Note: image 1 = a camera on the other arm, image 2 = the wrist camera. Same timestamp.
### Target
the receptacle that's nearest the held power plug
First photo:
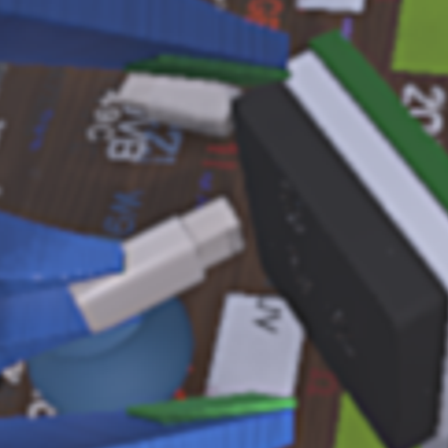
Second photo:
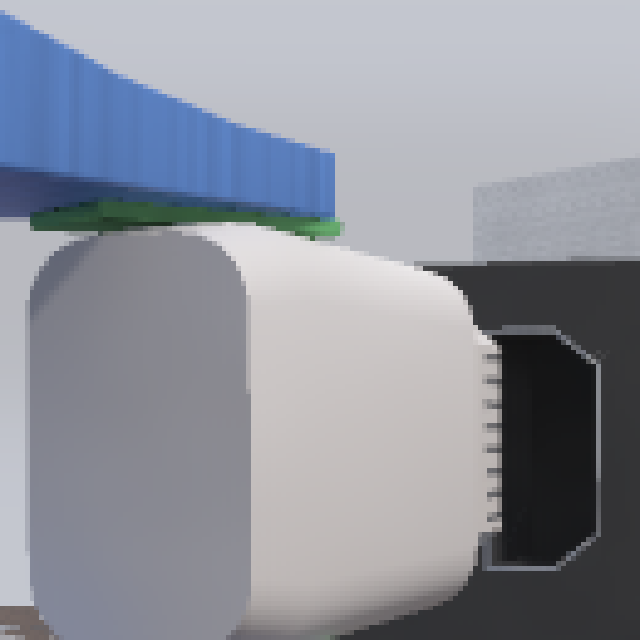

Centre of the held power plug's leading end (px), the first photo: (234, 225)
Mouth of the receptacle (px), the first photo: (291, 208)
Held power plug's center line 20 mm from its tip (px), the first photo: (172, 257)
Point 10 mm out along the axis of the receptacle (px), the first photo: (261, 223)
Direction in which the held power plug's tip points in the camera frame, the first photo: [0.85, -0.45, 0.29]
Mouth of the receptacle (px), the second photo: (542, 449)
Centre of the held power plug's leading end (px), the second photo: (443, 438)
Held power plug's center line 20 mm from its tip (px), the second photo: (349, 440)
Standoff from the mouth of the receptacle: 17 mm
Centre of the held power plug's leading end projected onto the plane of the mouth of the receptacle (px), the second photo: (505, 437)
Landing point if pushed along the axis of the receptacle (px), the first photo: (286, 199)
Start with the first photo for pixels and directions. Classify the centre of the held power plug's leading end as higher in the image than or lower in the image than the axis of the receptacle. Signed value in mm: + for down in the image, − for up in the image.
-3
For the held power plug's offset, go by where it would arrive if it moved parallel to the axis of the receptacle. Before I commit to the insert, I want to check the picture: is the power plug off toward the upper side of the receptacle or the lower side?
It's off toward the upper side in the picture.
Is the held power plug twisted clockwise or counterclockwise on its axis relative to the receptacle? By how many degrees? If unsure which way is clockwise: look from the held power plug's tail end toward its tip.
0°
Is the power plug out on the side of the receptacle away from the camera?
Yes
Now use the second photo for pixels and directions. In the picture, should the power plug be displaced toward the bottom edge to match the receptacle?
Yes
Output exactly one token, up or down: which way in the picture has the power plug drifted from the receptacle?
up
